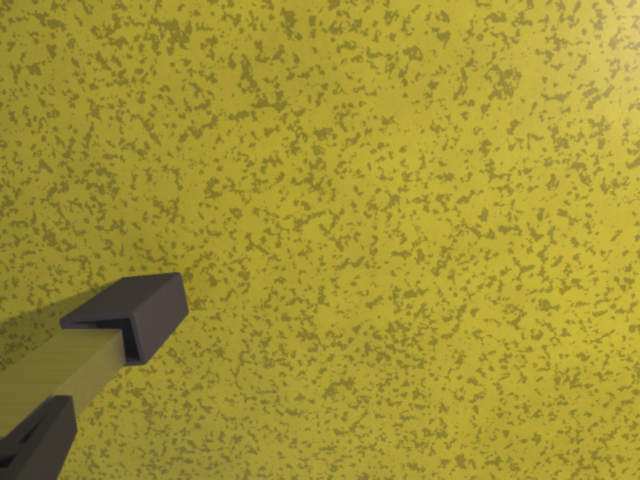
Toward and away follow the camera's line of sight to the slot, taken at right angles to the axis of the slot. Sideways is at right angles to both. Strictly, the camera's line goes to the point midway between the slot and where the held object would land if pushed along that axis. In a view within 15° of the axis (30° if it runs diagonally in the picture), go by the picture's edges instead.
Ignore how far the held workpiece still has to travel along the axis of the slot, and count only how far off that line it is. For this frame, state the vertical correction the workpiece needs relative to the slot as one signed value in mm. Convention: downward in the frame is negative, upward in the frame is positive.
-0.7 mm

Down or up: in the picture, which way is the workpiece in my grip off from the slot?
up

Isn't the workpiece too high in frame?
Yes

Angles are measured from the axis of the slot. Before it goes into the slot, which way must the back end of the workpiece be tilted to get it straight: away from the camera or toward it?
The back end must be tilted 2° away from the camera.

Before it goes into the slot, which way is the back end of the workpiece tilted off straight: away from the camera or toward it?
The back end is tilted 2° toward the camera.

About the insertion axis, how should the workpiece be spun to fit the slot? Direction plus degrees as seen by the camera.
CCW 6°

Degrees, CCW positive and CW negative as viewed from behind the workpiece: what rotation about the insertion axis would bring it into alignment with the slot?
6°
